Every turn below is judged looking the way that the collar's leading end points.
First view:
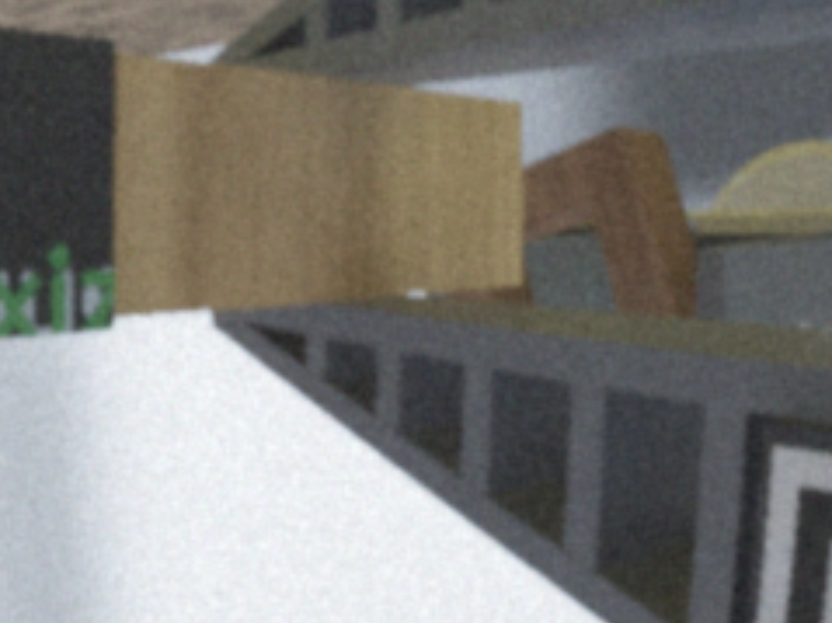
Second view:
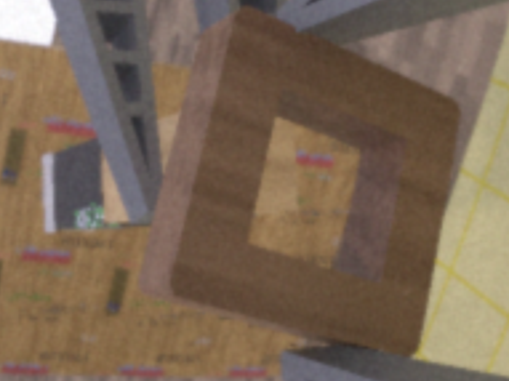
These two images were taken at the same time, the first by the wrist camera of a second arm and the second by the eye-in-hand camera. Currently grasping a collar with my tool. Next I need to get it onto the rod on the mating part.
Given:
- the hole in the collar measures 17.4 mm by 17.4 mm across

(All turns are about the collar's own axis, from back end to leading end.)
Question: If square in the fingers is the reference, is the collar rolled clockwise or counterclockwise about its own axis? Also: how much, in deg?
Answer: 17 deg clockwise

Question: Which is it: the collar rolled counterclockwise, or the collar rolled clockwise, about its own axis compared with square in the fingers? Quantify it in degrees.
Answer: 17 deg clockwise
